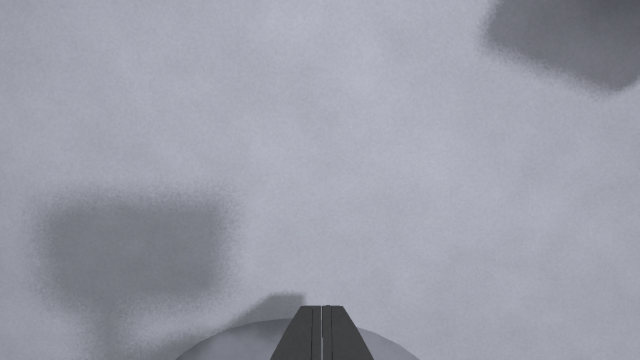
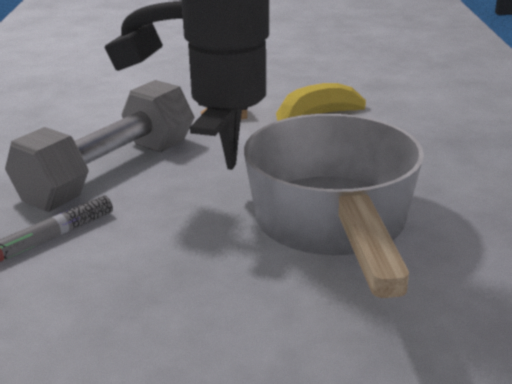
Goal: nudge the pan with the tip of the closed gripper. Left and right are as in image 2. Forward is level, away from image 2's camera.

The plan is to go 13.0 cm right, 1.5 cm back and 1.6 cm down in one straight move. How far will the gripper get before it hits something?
About 1.5 cm
